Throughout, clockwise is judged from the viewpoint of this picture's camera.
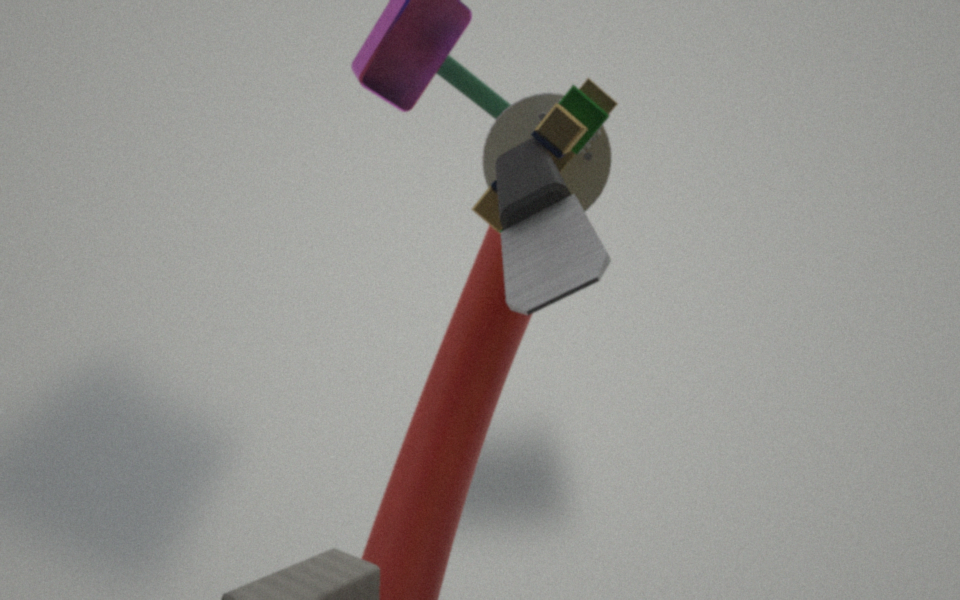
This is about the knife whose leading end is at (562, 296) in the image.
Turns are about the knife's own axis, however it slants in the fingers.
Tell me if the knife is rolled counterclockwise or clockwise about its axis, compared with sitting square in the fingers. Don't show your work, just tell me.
clockwise

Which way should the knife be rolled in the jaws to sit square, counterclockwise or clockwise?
counterclockwise
